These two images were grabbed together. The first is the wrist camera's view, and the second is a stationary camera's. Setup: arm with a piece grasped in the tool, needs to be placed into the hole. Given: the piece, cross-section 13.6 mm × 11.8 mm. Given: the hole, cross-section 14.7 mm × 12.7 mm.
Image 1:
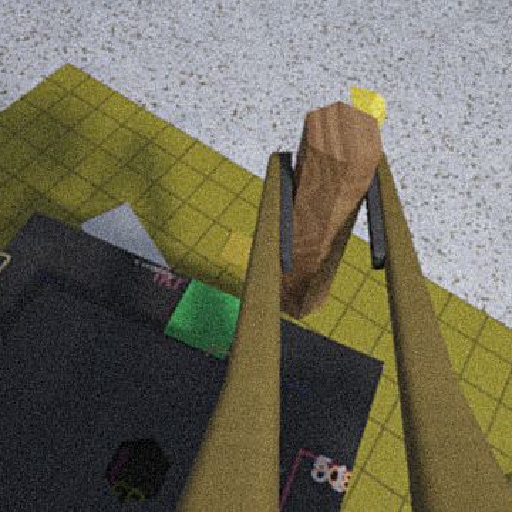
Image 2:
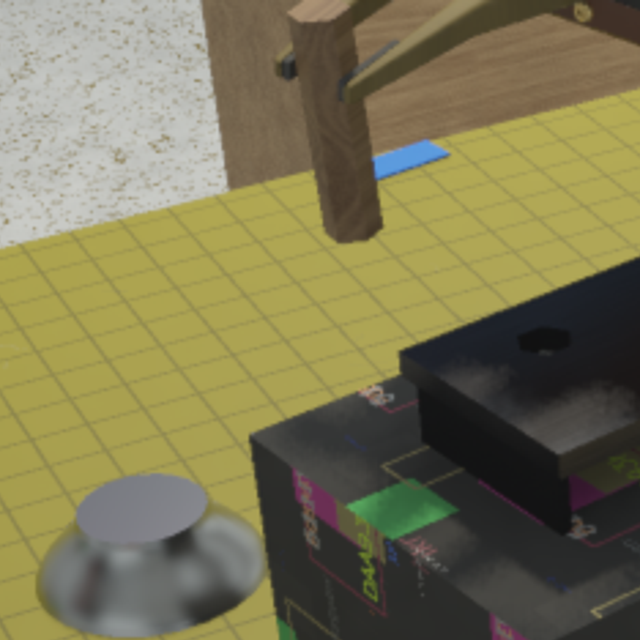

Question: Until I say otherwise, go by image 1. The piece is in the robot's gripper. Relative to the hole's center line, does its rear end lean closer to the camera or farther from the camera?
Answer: farther

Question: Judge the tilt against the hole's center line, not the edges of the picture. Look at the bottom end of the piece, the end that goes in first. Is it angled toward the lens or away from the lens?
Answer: toward

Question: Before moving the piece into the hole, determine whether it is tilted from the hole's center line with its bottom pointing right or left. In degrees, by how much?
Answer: left, 1°

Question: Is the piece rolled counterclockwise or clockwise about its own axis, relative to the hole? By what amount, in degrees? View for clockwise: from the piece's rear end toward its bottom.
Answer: counterclockwise, 24°

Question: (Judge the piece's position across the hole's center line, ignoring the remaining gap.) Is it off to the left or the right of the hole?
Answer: right

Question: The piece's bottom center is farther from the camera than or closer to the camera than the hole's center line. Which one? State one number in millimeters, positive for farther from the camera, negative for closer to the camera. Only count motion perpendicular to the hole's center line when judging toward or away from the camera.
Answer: 29

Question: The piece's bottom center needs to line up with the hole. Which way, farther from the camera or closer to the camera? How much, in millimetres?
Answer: closer, 29 mm

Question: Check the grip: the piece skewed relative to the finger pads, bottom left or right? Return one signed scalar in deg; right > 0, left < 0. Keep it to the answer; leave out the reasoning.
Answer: -10
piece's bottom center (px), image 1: [296, 291]
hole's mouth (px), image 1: [138, 469]
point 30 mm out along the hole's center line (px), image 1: [129, 431]
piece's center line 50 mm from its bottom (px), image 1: [341, 138]
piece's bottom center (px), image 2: [354, 230]
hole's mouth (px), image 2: [545, 340]
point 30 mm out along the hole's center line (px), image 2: [537, 223]
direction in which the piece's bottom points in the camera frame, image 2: [0.09, 0.76, 0.64]
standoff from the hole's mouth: 34 mm
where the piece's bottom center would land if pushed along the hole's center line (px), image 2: [369, 364]
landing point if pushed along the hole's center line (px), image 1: [279, 351]
